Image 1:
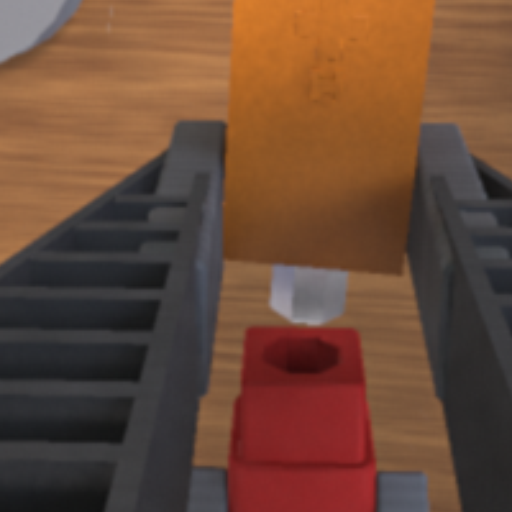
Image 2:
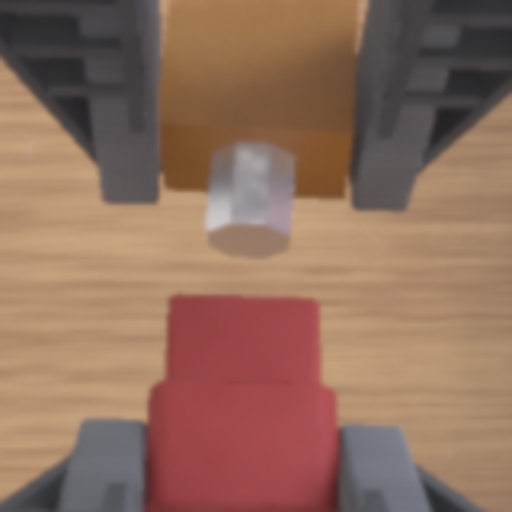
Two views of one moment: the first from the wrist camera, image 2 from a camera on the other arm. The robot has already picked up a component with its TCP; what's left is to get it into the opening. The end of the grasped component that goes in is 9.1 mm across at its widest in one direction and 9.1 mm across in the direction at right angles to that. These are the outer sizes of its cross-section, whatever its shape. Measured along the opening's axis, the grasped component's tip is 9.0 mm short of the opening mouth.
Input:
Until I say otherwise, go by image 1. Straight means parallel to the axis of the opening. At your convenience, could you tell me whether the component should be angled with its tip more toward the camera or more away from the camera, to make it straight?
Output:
Toward
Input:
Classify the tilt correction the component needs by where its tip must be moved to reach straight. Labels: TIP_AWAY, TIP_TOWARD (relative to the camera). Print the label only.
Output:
TIP_TOWARD
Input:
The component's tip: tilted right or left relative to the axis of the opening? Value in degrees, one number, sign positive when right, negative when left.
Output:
-3
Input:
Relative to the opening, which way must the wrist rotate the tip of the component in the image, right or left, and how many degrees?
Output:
Right, 3 degrees
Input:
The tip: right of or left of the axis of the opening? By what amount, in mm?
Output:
Right, 1 mm
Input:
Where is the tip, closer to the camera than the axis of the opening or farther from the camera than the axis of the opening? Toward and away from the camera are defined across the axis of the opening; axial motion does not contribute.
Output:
Closer
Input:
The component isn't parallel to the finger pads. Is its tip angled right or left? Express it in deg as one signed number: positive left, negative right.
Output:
3
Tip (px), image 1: (307, 303)
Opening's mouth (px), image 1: (302, 353)
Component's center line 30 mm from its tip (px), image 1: (326, 80)
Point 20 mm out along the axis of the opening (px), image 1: (304, 208)
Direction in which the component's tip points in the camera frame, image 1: [-0.06, 0.94, 0.34]
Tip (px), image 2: (248, 241)
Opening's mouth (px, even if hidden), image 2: (241, 331)
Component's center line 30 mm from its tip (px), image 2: (266, 11)
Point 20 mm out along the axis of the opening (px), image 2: (243, 180)
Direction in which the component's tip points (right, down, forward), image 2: [-0.08, 0.92, -0.38]
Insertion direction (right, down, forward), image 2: [-0.02, 0.86, -0.50]
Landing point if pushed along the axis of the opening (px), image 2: (247, 312)
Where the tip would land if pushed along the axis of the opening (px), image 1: (306, 368)
